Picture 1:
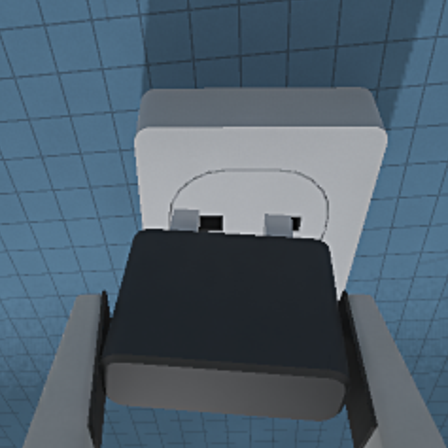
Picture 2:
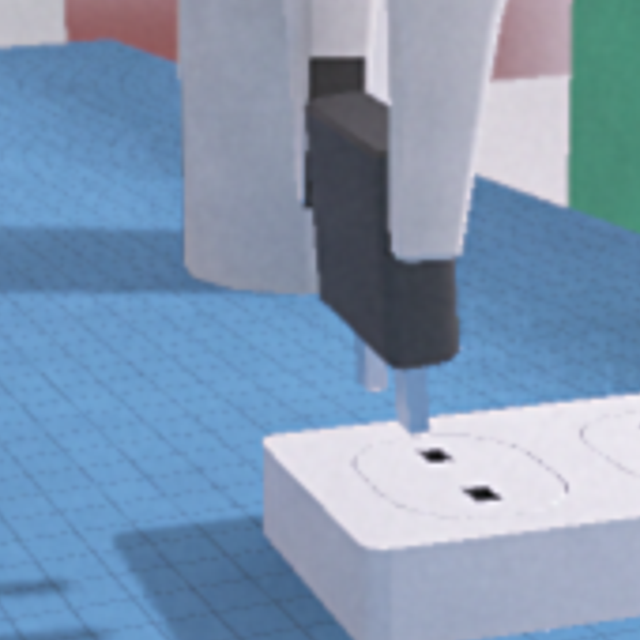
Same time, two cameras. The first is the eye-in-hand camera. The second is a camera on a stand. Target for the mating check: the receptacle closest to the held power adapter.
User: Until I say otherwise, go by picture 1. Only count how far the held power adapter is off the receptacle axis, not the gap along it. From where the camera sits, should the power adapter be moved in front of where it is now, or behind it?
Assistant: behind
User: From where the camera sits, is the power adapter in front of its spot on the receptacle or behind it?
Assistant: in front
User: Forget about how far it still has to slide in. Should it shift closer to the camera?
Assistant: No
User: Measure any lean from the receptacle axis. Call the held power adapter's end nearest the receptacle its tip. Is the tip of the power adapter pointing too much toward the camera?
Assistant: No
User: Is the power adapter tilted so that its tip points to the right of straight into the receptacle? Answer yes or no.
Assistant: yes
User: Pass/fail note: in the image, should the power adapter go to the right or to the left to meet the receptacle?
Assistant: To the right
